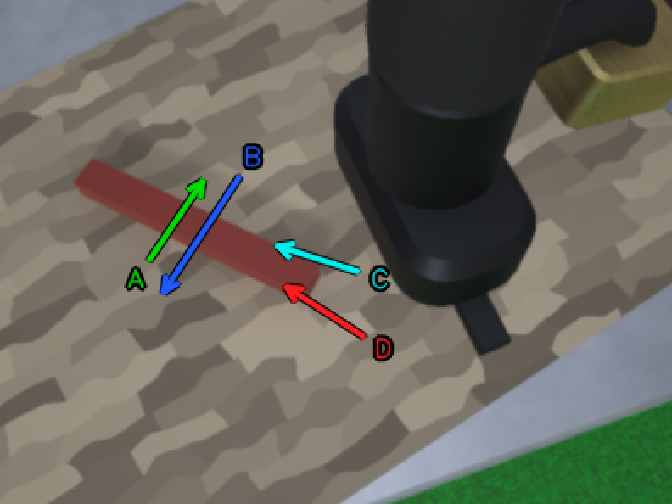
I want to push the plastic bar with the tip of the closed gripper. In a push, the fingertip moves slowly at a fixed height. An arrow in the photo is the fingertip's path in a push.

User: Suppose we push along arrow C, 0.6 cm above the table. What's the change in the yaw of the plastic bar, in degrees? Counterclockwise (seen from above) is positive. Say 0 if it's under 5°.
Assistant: 0
